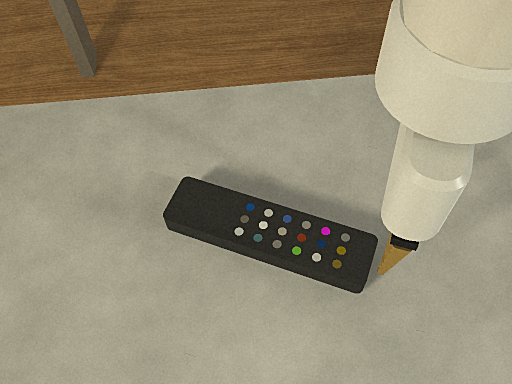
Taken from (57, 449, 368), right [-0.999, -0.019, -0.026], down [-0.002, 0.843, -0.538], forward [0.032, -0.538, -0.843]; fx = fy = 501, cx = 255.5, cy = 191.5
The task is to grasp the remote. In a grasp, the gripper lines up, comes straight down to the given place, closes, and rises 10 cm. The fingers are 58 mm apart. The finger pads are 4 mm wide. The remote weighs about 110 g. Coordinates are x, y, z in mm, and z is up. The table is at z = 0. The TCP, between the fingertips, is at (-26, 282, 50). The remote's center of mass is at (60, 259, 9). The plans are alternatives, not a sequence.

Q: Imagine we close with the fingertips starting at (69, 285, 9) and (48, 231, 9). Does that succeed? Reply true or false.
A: true

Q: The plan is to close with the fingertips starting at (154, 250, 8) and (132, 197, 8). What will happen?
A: The fingers miss it, and close on air.

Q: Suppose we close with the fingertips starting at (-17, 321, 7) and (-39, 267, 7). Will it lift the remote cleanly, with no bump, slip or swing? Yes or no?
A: No

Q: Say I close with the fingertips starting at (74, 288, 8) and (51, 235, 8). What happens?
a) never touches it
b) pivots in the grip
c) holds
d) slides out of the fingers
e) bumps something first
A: c

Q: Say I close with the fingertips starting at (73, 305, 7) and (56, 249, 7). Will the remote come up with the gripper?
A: No.

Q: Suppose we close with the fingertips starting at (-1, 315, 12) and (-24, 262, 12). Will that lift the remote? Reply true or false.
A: true

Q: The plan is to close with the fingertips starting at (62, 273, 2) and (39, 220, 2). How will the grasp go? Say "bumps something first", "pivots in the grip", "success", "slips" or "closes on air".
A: bumps something first
